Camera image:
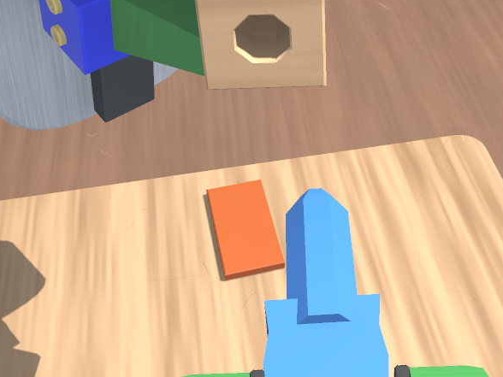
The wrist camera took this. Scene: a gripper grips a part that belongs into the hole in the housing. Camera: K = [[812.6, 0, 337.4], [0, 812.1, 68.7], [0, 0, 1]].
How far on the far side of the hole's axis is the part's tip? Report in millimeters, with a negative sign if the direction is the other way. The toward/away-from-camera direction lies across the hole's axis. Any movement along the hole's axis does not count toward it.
0.6

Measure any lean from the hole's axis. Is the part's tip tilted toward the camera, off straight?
No.

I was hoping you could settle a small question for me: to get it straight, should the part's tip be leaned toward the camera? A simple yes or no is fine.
Yes

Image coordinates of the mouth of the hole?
x=262, y=39

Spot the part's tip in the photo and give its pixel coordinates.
x=315, y=199

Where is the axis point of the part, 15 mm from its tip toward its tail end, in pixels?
x=321, y=297

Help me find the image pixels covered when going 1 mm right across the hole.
6.8

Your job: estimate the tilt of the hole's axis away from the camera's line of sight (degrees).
33

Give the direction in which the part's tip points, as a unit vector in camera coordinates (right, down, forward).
[-0.06, -0.52, 0.85]

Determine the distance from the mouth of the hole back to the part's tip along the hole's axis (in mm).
32.8

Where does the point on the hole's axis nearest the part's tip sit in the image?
x=252, y=195

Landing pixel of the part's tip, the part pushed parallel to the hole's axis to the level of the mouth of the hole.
x=311, y=43
